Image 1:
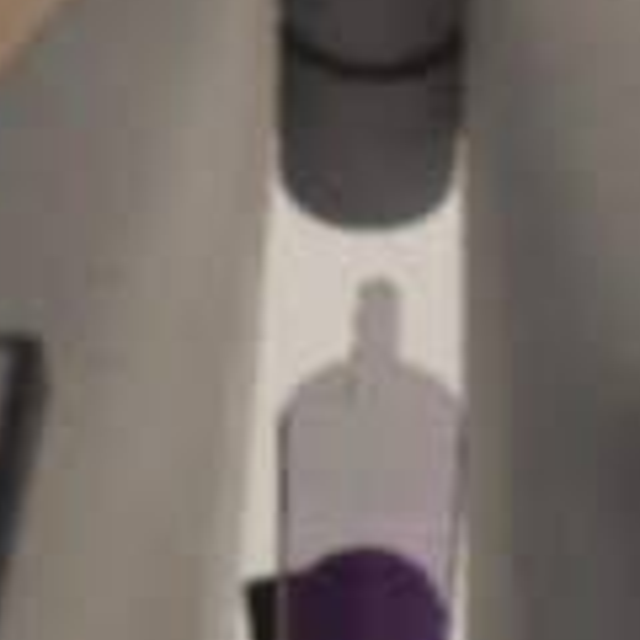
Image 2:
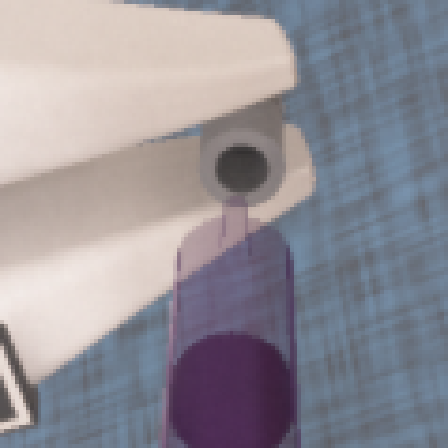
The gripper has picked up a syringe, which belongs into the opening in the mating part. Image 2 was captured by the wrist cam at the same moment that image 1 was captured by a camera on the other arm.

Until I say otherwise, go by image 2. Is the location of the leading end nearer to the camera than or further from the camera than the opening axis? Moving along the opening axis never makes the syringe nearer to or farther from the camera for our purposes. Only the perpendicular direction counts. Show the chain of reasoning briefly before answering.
Image 2: leading end at (235, 205), opening at (241, 169)
Image 1: leading end at (379, 294), opening at (367, 167)
Let g be the gap along the axis, d the offset away from image 2's camera, and s the offset to the right in image 2
s ≈ -0.7 mm
In image 2 it looks 4.6 mm out along the axis: 0.48 g + 0.88 d = 4.6
In image 1 it looks 8.7 mm out along the axis: 0.73 g + 0.14 d - 0.67 s = 8.7
Solving: g = 11.5 mm, d = -1.0 mm
=> Nearer
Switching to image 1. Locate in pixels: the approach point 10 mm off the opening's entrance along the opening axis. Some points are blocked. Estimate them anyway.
(363, 273)
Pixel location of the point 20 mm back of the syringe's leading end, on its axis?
(371, 479)
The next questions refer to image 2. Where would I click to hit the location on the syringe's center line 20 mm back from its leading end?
(233, 292)
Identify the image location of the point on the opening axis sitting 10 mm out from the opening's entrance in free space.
(241, 206)
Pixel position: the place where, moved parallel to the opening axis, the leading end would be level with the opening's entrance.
(236, 162)
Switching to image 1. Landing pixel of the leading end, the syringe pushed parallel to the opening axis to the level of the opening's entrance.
(384, 173)
